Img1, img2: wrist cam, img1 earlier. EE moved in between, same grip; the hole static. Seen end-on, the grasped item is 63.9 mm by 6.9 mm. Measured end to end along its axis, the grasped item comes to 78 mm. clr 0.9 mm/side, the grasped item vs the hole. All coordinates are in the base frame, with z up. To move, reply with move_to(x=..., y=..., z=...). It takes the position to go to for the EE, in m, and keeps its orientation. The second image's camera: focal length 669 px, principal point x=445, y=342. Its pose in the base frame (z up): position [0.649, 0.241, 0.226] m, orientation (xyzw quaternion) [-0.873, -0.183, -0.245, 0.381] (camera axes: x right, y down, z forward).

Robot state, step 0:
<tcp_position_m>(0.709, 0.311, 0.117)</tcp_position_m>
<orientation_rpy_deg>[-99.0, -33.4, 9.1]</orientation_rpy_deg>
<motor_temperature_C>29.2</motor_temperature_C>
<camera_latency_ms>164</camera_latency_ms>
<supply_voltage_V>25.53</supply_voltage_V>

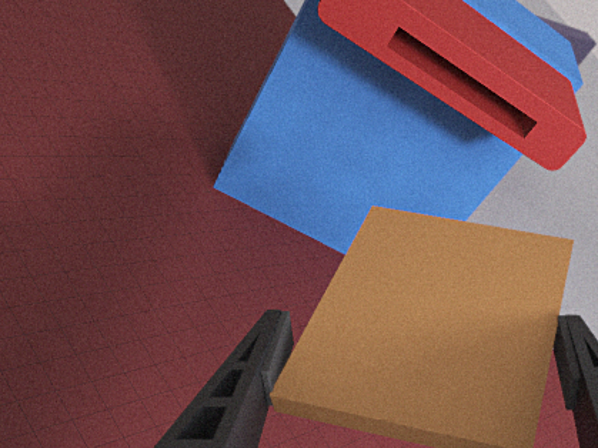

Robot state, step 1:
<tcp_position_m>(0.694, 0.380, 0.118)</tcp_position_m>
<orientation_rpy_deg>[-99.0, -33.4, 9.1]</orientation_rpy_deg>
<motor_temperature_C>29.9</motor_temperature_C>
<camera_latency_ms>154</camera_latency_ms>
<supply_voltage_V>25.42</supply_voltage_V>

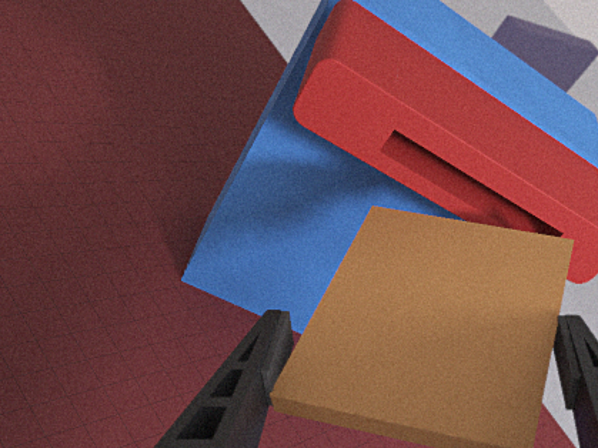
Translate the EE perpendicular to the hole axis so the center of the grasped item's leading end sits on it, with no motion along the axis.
move_to(x=0.692, y=0.380, z=0.125)

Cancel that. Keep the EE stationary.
move_to(x=0.694, y=0.380, z=0.118)

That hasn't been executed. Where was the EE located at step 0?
(0.709, 0.311, 0.117)
